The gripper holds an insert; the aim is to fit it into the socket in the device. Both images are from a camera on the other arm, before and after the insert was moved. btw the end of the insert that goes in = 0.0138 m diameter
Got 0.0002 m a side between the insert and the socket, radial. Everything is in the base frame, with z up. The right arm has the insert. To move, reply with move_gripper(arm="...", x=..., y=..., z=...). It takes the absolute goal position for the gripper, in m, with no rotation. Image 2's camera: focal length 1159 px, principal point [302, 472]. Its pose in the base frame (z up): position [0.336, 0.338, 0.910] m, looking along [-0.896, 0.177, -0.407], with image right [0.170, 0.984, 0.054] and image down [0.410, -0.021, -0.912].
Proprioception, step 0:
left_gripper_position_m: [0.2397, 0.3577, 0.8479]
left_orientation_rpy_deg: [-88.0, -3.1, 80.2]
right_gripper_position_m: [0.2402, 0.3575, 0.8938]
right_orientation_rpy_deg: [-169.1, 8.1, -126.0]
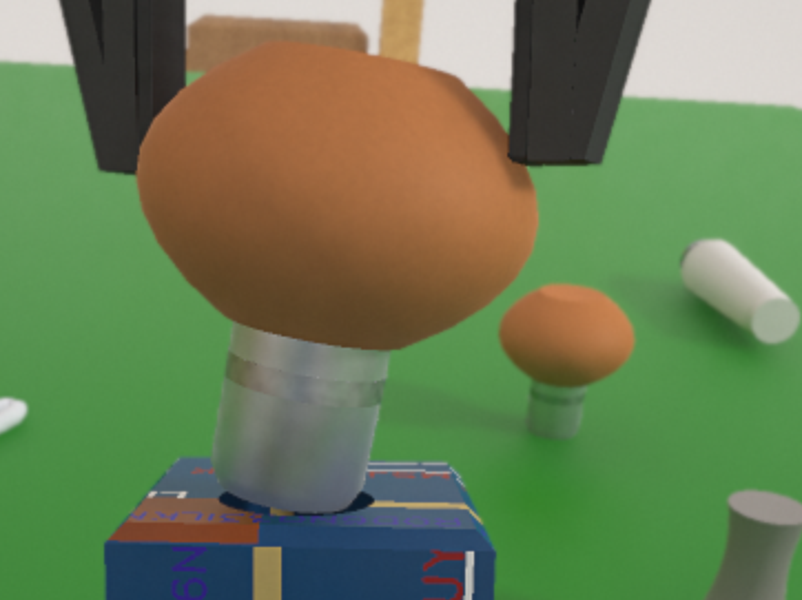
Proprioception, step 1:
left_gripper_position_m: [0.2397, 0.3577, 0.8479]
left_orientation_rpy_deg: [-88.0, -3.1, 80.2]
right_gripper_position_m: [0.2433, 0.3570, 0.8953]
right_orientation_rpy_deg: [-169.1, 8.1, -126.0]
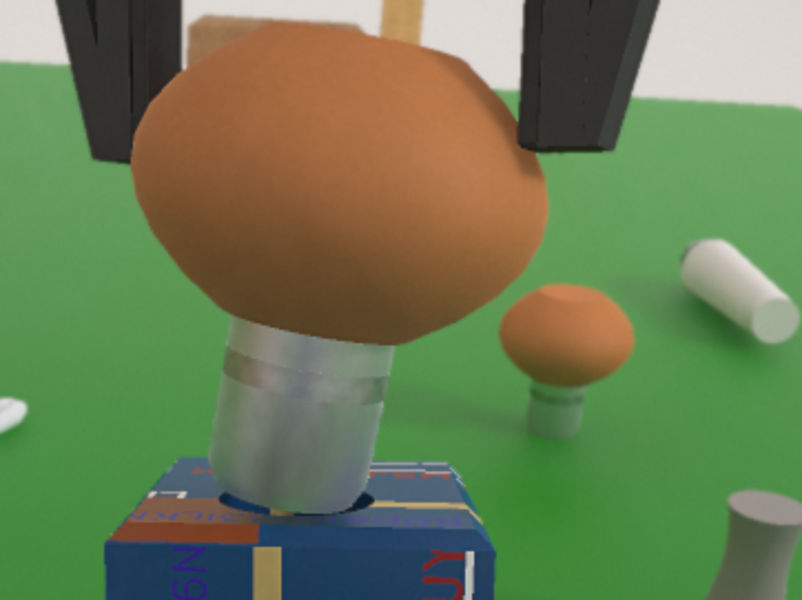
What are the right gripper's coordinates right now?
[0.2433, 0.3570, 0.8953]
